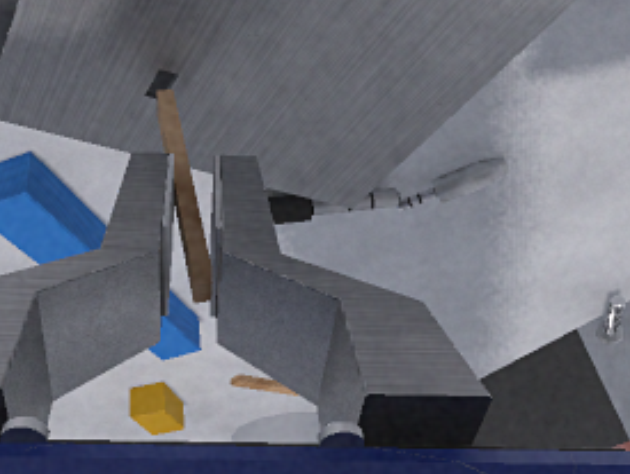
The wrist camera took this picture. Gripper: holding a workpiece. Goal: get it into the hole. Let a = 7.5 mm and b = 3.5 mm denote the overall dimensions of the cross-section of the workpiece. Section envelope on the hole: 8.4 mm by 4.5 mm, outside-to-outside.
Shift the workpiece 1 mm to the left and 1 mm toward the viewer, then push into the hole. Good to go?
No. Tilt the workpiece's rear end 6.0° to the left and 3.6° toward the viewer, pivoting on its tip. Twist it 24.4° clockwise, as seen from its rear end. Then make that move, and slide it straight in.
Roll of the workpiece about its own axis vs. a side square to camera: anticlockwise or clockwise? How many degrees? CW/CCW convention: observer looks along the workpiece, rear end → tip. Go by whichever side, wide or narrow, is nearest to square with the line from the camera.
clockwise, 7.5°
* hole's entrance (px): (161, 85)
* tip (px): (164, 101)
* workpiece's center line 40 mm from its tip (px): (198, 265)
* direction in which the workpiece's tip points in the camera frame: [-0.20, -0.81, 0.56]
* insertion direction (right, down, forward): [-0.10, -0.78, 0.62]
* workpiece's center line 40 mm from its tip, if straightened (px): (175, 261)
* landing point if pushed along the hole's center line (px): (163, 88)
